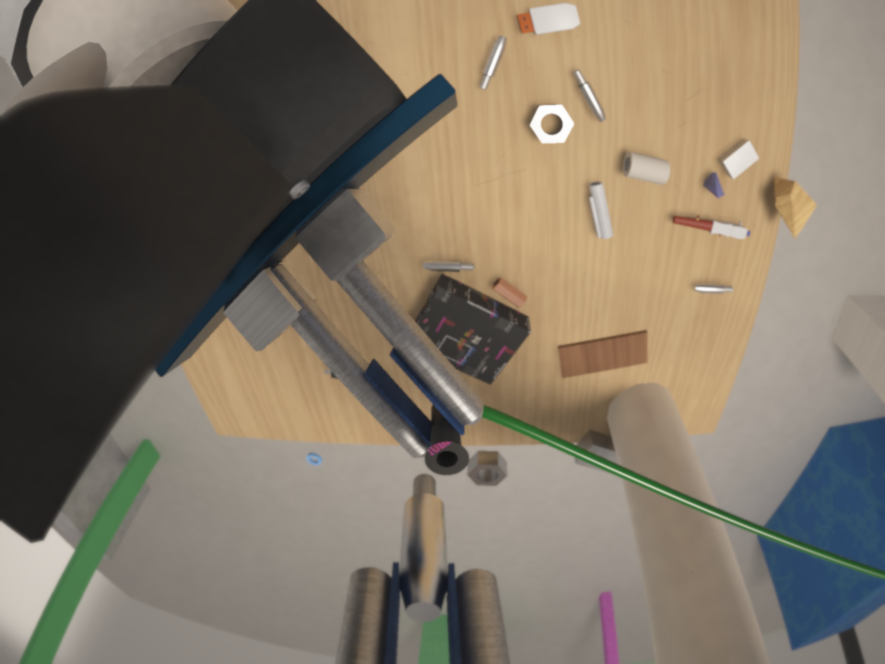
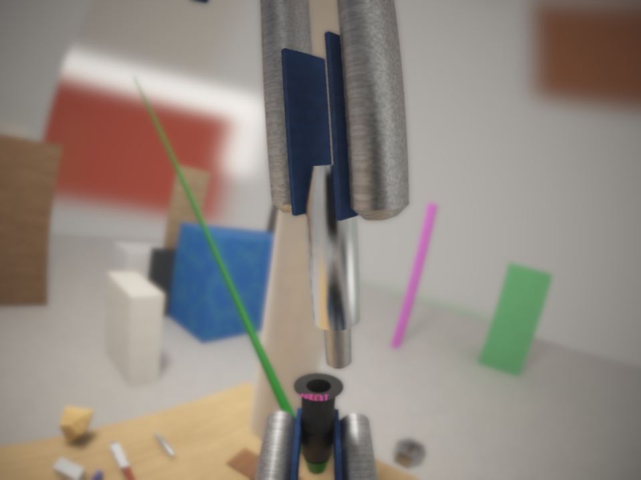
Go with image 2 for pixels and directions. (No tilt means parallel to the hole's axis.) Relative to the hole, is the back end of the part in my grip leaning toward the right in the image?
No
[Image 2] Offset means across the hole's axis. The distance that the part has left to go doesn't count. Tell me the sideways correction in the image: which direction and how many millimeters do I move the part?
Left, 4 mm
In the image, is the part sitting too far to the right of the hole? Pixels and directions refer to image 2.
Yes
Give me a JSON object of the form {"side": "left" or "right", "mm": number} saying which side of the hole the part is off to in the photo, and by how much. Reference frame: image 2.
{"side": "right", "mm": 4}
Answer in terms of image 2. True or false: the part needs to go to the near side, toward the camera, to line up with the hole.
False
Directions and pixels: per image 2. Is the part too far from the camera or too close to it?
Too close to the camera, by 4 mm.
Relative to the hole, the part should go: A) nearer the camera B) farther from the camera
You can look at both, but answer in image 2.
B
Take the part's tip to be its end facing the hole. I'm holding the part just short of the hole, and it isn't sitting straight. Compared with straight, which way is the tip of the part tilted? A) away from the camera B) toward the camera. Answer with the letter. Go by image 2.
A
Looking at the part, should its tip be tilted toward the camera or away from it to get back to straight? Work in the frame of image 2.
toward
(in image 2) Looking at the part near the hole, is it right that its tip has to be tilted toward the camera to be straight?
Yes
